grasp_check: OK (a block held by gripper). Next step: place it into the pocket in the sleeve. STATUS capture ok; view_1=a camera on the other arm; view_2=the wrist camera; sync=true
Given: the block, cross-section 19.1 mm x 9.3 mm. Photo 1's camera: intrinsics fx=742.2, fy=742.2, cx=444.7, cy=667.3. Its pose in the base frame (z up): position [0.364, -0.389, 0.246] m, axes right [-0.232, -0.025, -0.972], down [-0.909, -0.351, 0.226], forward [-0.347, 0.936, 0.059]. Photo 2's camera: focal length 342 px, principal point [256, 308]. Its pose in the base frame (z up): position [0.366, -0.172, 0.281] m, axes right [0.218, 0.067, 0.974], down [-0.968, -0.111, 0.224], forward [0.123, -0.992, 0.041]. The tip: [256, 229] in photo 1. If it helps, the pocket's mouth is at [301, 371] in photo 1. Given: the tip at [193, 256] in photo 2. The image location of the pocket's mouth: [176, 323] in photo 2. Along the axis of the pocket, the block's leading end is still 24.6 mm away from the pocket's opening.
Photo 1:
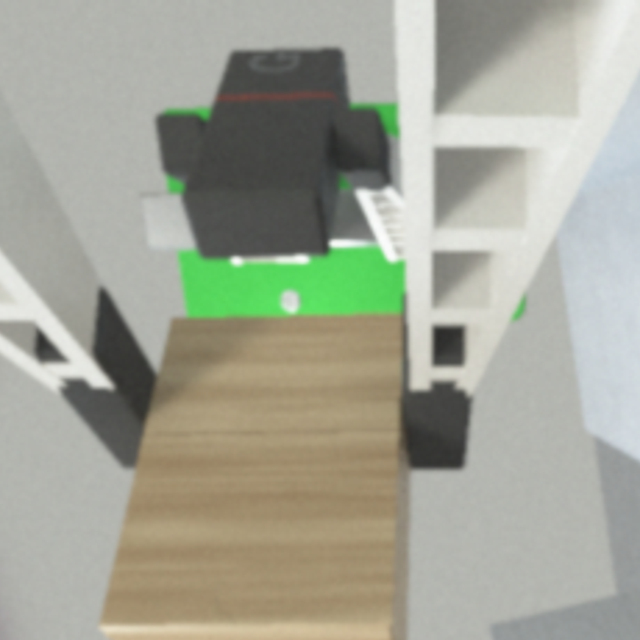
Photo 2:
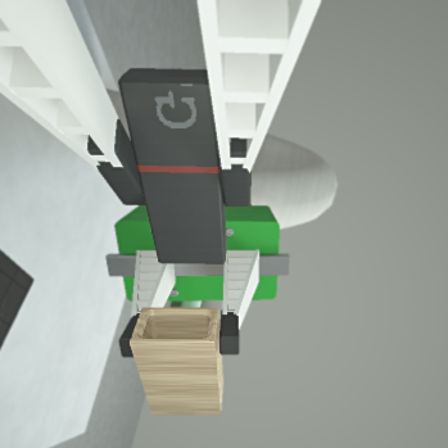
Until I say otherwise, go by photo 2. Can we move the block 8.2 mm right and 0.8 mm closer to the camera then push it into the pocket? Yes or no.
No. That move goes the wrong way. Swing the block's rear end 4° farther from the camera, pivoting on its tip. Shift the block 8.2 mm left and 0.8 mm closer to the camera. Then push it straight in.
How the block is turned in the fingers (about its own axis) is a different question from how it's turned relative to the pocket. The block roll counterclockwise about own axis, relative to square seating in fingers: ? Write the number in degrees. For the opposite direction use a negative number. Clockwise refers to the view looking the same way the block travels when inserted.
0
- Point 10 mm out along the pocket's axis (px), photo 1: [308, 317]
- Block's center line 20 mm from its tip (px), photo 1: [274, 155]
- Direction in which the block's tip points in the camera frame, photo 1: [0.00, 0.86, -0.51]
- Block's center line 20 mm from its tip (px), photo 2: [185, 191]
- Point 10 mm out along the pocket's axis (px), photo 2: [172, 300]
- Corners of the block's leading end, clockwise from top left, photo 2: [166, 248], [223, 248], [222, 264], [161, 263]
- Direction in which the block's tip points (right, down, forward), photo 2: [-0.02, 0.71, 0.71]
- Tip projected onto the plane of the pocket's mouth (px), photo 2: [200, 318]
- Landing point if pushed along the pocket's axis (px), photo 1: [234, 356]
